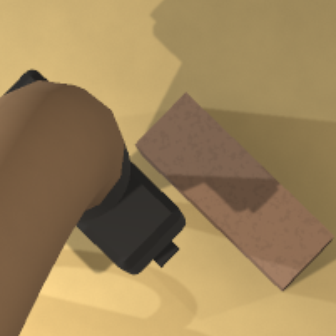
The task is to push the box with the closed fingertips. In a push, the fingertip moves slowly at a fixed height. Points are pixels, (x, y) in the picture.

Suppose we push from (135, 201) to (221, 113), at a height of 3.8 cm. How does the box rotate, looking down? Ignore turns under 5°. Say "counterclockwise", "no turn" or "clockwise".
clockwise
